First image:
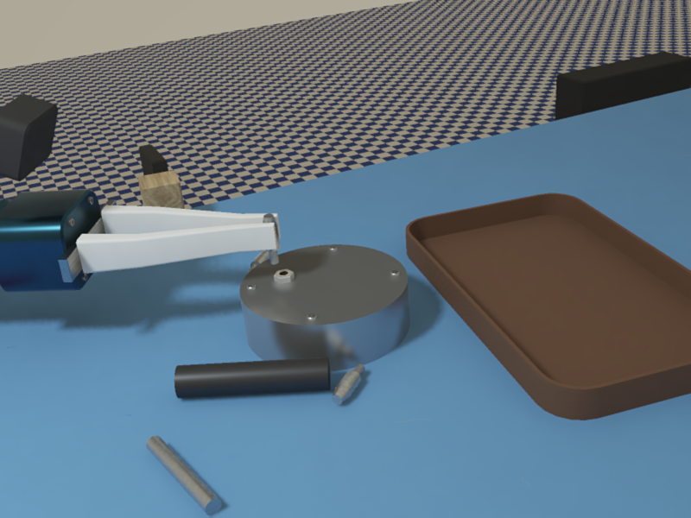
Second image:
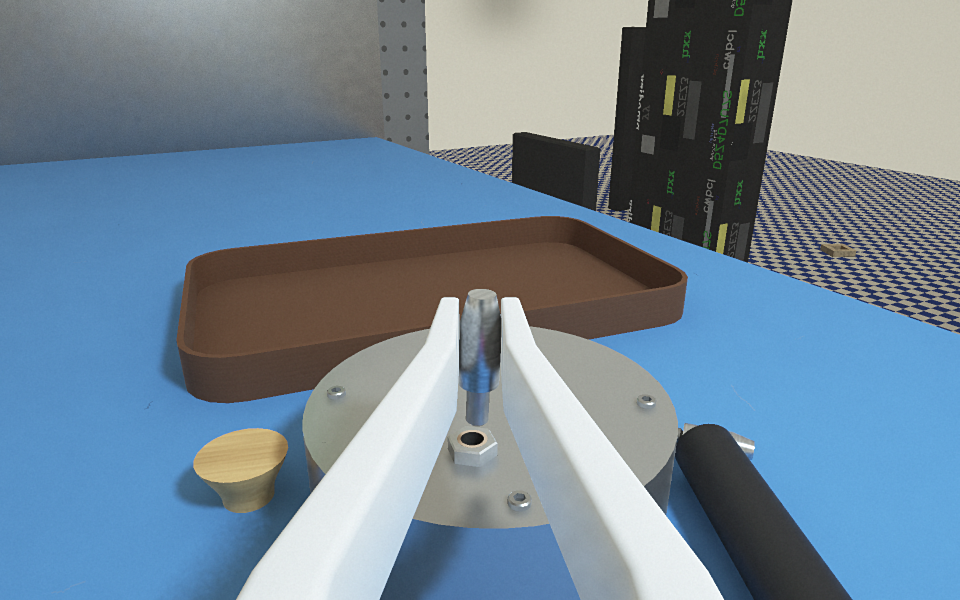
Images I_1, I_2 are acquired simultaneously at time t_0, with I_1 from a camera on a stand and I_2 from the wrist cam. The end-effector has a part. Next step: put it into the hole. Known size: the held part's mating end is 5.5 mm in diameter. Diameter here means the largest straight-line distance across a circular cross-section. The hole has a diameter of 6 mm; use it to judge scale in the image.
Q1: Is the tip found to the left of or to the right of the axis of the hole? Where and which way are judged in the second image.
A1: Right
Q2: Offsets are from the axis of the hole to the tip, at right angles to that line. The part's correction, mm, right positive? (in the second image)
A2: -1.2 mm
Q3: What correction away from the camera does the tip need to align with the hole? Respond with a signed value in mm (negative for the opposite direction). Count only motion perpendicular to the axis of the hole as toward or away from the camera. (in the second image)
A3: 4.7
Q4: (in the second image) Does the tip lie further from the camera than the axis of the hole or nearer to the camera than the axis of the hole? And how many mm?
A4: 4.7 mm nearer
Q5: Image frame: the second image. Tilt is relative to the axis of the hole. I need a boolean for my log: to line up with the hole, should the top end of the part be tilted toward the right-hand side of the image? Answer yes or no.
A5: no
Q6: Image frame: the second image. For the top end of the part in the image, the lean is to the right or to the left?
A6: right
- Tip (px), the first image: x=274, y=263
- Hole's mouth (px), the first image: x=283, y=273
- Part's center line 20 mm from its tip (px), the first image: x=271, y=235
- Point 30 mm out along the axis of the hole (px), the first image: x=278, y=230
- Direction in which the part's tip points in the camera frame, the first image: [0.08, 0.87, 0.48]
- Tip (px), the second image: x=476, y=422
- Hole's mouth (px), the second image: x=472, y=438
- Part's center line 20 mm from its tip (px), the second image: x=479, y=348
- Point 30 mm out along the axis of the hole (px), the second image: x=471, y=331
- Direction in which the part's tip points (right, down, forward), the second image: [-0.04, 0.92, 0.38]
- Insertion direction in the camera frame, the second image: [0.00, 0.92, 0.38]
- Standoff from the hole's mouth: 8.0 mm
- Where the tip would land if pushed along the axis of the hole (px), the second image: x=476, y=449
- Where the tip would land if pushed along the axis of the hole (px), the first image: x=276, y=274
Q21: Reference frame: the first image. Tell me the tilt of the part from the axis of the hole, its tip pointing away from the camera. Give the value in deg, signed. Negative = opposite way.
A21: 2.1
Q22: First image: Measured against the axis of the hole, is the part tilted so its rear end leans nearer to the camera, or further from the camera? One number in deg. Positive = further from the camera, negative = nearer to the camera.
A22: -2.1
